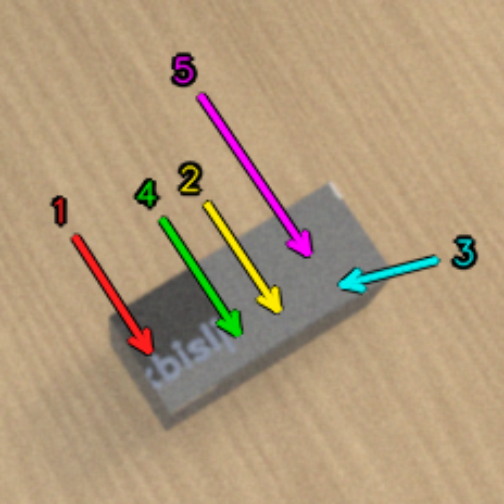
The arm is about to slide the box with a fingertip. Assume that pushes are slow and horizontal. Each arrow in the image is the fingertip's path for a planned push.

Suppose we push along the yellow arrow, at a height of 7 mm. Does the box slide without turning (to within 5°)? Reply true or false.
false
